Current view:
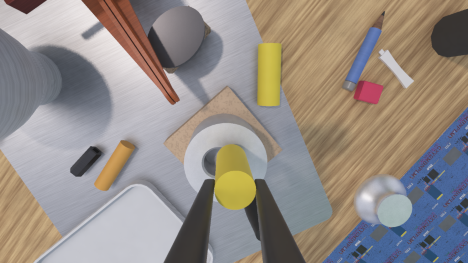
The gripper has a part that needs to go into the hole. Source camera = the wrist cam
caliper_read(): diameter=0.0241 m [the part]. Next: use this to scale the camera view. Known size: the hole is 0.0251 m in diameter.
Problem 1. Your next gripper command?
Move the part 11 mm to the left and 6 mm further from the camera. Then slide it straight in.

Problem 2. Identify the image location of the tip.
[231, 158]

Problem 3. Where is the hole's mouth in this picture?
[218, 163]

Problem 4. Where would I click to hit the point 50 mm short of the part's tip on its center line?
[234, 182]

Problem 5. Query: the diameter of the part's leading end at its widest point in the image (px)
30 px

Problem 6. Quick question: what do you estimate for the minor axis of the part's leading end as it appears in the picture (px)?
28 px

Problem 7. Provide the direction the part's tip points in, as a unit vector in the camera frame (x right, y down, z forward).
[-0.05, -0.20, 0.98]

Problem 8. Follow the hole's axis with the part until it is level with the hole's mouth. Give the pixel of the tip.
[230, 154]
